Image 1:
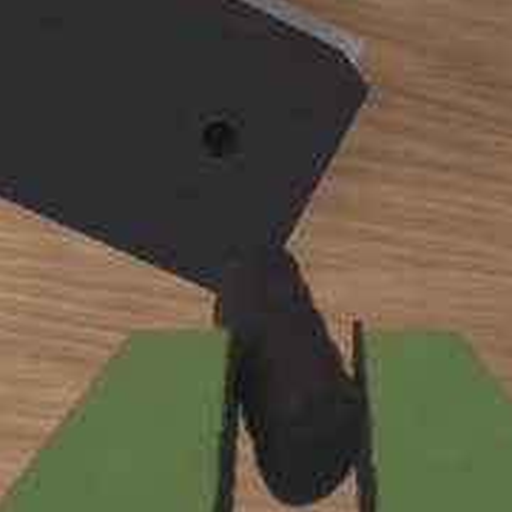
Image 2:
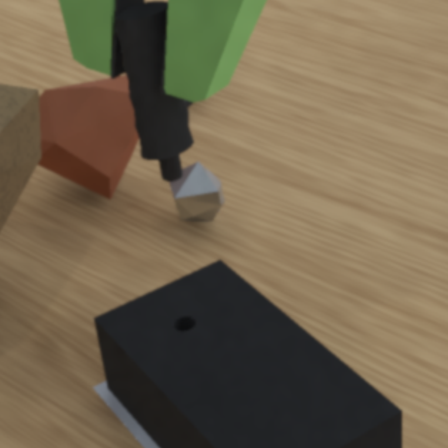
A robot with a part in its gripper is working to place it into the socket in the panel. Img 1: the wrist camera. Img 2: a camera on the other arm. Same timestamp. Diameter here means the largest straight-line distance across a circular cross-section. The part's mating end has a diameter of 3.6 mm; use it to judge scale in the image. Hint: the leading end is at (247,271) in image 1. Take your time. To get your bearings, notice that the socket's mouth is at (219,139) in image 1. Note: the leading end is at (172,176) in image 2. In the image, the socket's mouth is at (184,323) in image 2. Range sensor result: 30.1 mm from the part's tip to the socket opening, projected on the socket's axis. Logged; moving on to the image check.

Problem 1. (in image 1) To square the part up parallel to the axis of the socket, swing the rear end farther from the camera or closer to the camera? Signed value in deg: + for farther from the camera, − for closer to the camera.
-1.1

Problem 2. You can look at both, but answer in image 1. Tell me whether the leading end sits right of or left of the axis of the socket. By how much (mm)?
1 mm left

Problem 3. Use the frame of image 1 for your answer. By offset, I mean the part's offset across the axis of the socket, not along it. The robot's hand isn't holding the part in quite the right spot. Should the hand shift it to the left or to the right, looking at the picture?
It should shift it to the right.

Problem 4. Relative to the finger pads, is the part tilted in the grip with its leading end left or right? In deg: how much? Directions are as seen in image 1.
10.9 degrees left

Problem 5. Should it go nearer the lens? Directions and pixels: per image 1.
Yes

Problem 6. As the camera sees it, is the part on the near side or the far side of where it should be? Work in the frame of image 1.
the far side

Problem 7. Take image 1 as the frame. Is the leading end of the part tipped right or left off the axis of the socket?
Left
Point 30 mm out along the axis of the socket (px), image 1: (247,244)
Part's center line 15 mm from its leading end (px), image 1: (277,349)
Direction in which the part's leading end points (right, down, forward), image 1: [-0.19, -0.18, 0.97]
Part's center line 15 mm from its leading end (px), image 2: (157,95)
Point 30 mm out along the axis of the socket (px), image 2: (164,184)
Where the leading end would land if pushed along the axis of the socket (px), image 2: (191,315)
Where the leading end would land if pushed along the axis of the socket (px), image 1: (219,161)

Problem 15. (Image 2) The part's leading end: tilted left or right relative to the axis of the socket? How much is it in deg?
2.3 degrees right

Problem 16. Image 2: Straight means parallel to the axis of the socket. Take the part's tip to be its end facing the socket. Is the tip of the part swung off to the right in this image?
Yes.
